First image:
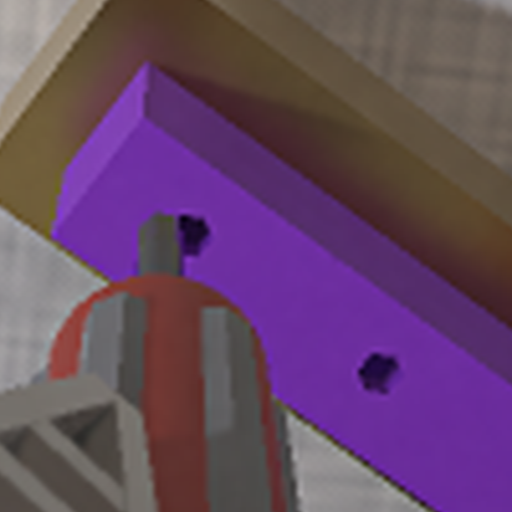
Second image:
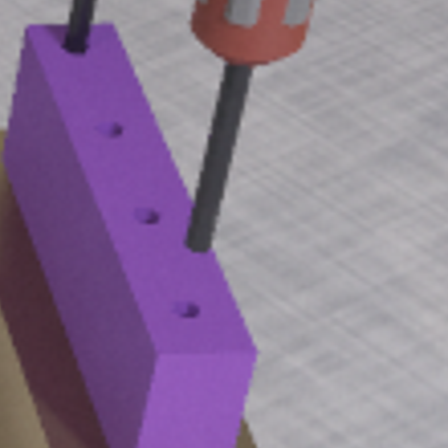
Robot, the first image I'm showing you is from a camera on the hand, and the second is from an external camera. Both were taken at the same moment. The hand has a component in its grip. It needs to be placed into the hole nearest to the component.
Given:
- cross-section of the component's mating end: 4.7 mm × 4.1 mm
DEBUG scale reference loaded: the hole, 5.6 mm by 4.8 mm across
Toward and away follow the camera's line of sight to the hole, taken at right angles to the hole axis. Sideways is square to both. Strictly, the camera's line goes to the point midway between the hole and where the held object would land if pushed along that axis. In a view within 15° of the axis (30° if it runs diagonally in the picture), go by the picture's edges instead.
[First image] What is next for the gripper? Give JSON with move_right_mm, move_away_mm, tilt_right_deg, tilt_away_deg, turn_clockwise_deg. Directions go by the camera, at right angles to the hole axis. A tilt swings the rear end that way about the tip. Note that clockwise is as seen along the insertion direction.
{"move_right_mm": 3.2, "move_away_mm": 6.0, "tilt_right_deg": 0, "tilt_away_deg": 0, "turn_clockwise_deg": -9}
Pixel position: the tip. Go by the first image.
(161, 231)
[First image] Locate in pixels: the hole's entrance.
(189, 236)
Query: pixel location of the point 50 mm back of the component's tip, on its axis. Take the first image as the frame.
(156, 400)
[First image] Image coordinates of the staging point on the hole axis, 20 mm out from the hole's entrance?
(191, 288)
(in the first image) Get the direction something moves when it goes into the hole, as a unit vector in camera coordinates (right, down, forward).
[0.01, -0.29, 0.96]
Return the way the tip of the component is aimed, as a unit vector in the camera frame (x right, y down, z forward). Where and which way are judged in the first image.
[0.01, -0.29, 0.96]
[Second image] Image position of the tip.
(197, 247)
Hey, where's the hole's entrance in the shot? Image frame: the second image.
(185, 309)
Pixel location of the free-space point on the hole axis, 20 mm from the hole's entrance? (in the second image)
(205, 219)
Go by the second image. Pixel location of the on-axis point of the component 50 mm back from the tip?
(253, 5)
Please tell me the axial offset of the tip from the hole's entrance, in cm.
1.9 cm
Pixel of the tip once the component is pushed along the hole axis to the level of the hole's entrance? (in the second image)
(178, 330)
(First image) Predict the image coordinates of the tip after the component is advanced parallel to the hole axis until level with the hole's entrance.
(162, 186)
